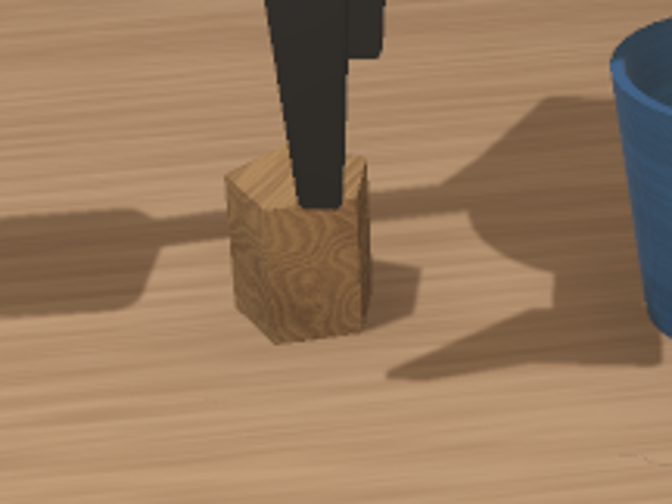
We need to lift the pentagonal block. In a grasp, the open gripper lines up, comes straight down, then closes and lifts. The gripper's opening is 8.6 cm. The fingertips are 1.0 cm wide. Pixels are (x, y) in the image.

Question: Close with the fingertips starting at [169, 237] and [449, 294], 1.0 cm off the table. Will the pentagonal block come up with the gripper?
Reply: Yes
